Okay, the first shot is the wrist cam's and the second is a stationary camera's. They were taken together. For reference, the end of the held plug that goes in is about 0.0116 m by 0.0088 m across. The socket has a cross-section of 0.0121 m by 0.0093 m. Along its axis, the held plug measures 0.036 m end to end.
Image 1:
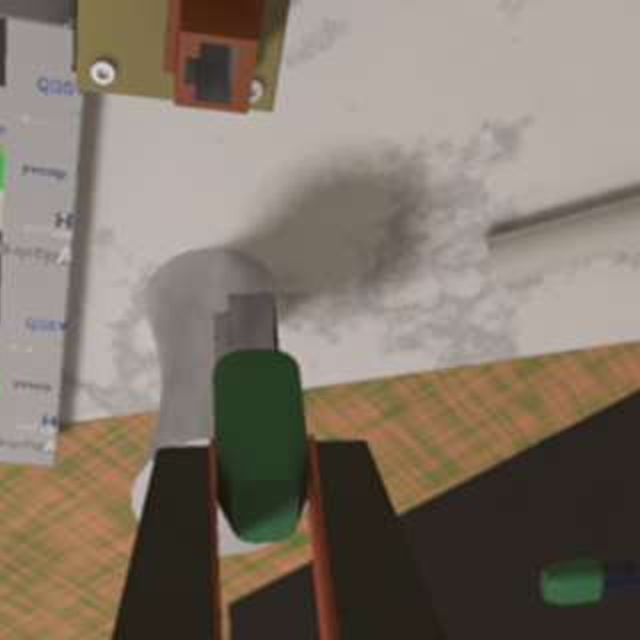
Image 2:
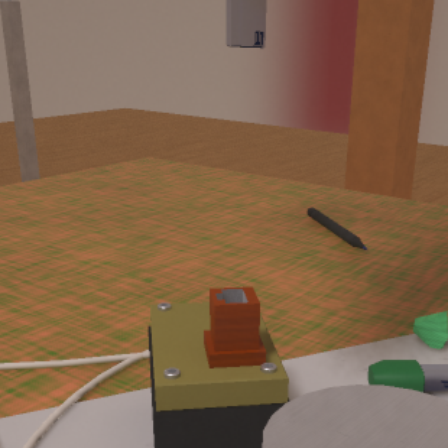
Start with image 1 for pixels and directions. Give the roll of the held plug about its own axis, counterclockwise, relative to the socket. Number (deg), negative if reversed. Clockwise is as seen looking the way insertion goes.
8

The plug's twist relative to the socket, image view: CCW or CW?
CCW

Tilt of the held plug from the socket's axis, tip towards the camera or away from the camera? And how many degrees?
0 deg

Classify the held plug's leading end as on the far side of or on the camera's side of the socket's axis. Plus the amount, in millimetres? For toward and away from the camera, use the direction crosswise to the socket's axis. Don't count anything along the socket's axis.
0 mm
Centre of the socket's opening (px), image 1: [215, 74]
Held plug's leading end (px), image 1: [251, 323]
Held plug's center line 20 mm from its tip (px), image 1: [258, 420]
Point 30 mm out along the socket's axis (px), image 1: [220, 161]
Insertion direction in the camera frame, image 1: [-0.09, -0.74, 0.67]
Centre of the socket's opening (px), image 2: [234, 295]
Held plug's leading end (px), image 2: [247, 46]
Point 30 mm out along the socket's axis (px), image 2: [235, 203]
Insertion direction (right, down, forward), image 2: [-0.02, 0.90, 0.43]
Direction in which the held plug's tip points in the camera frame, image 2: [-0.02, 0.90, 0.44]
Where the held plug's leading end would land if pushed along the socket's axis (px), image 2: [244, 294]
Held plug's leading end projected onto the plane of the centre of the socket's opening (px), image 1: [233, 73]

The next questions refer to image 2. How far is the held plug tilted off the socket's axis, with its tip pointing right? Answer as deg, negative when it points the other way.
0

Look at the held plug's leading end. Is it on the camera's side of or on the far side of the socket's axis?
Far side

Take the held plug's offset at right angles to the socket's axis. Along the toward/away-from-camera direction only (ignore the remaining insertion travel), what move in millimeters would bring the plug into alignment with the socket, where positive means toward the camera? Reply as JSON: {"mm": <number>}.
{"mm": 1}
